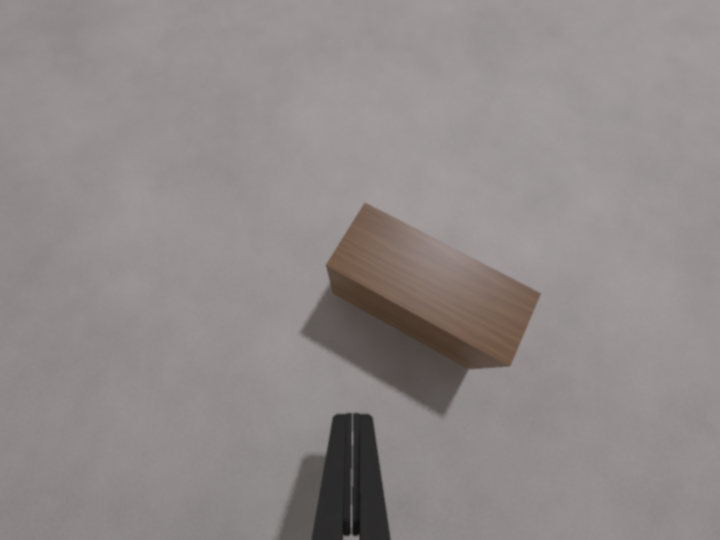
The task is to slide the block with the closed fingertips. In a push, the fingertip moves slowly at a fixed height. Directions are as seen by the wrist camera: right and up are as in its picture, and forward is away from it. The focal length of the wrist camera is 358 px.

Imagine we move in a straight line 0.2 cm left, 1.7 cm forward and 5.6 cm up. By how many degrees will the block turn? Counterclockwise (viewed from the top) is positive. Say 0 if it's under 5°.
-23
